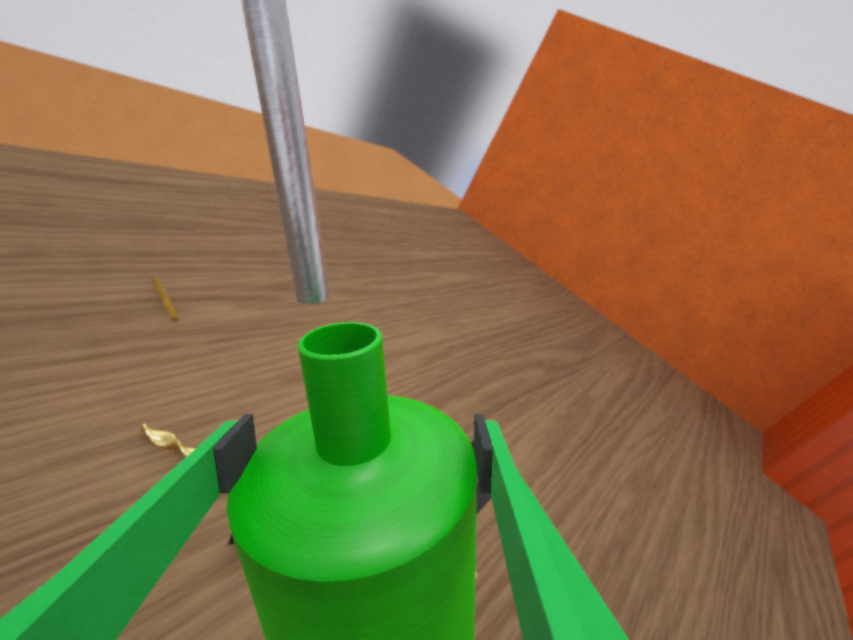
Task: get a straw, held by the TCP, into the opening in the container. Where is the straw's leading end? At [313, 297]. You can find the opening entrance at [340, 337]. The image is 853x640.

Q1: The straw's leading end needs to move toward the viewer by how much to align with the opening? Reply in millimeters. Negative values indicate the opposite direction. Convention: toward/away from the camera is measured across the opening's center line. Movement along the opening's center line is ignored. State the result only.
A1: 19
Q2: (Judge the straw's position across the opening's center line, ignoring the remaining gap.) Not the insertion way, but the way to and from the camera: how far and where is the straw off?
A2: 19 mm too far from the camera
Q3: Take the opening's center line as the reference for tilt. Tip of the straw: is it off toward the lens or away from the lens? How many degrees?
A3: Away from the lens, 2°
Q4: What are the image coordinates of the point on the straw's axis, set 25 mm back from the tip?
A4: [298, 206]
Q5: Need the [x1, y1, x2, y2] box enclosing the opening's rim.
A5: [303, 323, 376, 355]
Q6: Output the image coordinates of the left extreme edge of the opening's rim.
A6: [302, 343]
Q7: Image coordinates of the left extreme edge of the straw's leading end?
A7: [296, 300]
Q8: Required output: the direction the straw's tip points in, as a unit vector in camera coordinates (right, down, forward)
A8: [0.04, 0.91, 0.41]
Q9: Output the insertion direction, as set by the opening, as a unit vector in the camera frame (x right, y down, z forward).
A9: [0.04, 0.92, 0.39]
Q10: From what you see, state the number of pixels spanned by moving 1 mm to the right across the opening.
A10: 4.2
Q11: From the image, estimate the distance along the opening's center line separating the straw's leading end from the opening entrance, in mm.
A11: 5
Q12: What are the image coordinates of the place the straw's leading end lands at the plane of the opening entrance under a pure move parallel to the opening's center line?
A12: [316, 313]
